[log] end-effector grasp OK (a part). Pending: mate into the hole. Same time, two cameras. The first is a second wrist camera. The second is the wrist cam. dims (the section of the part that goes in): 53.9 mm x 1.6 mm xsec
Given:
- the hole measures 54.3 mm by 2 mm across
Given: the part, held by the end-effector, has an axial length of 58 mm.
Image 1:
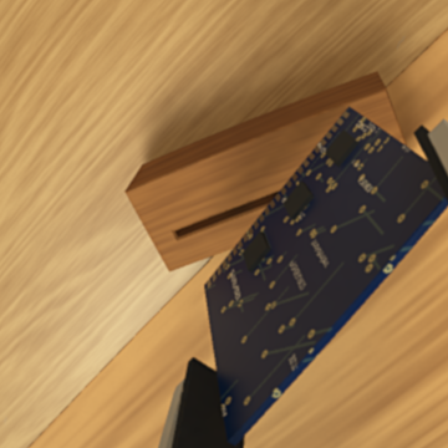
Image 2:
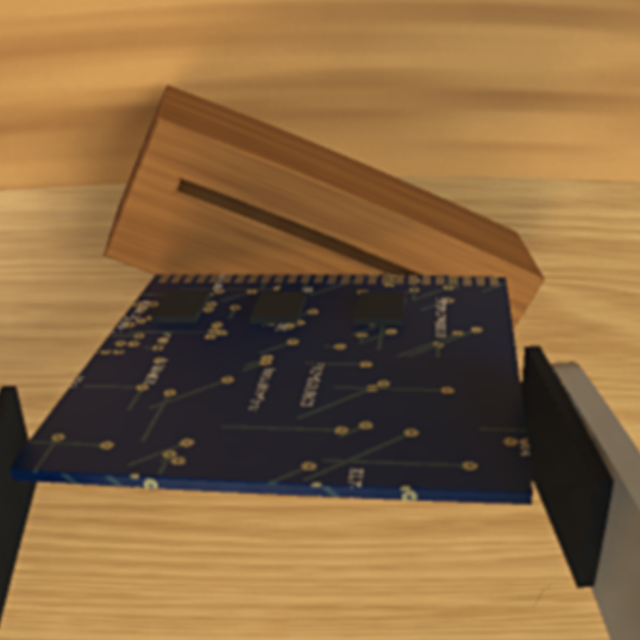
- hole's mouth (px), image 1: (275,197)
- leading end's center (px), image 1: (276,199)
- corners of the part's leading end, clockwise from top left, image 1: (346,108), (352,112), (210,286), (205,282)
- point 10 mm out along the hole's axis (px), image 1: (273,214)
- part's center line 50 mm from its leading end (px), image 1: (327,300)
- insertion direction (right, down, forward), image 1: [0.03, -0.50, 0.87]
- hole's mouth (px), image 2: (339,249)
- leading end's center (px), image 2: (327,278)
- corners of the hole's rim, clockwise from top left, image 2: (182,181), (486,304), (480,314), (177,193)
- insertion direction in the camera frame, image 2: [0.02, -0.57, 0.82]
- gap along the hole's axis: 7.5 mm
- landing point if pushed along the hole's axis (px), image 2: (323,257)
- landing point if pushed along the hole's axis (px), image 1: (277,187)
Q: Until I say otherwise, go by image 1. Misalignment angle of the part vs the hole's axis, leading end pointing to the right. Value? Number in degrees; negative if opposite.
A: -11.2
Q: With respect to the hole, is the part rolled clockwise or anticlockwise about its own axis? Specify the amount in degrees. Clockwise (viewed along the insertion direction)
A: anticlockwise, 27.8 degrees
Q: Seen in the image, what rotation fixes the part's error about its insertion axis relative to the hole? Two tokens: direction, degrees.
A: clockwise 27.8
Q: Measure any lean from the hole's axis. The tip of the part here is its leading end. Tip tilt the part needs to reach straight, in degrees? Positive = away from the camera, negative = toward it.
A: -5.5°
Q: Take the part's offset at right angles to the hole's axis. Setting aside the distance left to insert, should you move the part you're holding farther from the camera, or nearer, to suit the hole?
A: Farther
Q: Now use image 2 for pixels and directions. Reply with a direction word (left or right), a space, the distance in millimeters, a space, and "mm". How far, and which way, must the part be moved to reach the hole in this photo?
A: right 2.7 mm
